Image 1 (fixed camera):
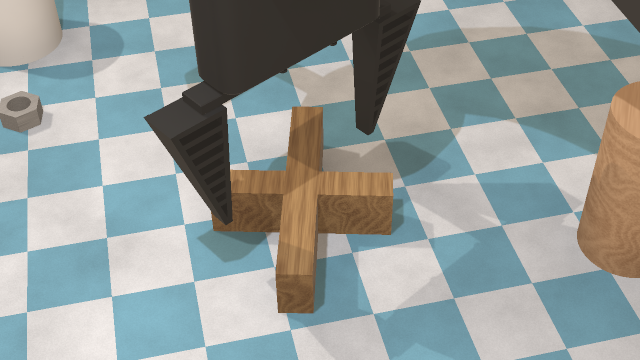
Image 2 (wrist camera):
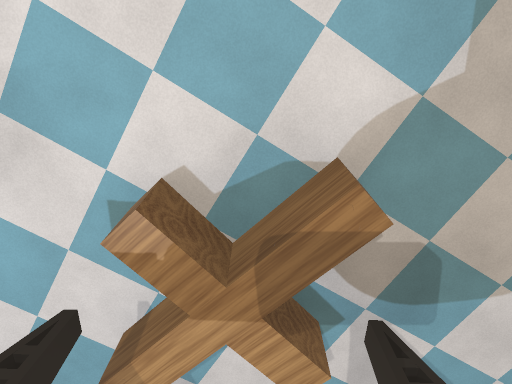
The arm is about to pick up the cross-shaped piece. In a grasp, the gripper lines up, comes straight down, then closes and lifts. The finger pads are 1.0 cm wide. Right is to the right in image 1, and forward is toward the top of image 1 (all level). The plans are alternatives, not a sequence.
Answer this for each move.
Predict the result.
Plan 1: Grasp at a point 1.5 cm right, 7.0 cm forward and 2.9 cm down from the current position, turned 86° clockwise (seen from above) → It slips out as the fingers close.
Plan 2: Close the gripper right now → The fingers miss it, and close on air.
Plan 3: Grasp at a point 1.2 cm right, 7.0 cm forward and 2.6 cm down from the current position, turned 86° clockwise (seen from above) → It slips out as the fingers close.
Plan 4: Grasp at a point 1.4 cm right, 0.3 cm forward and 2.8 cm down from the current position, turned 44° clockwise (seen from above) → A finger hits the cross-shaped piece on the way in.
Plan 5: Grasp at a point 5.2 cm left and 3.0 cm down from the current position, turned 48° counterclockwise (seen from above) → It's held firmly, and lifts cleanly.
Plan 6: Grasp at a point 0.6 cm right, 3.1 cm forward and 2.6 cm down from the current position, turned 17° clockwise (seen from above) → A finger hits the cross-shaped piece on the way in.
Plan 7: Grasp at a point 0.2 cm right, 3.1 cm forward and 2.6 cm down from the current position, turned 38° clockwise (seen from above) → It's held firmly, and lifts cleanly.
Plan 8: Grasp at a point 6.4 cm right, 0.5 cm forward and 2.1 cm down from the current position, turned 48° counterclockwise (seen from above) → The fingers miss it, and close on air.
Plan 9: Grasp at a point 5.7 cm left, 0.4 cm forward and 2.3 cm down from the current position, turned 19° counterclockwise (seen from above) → It slips out as the fingers close.
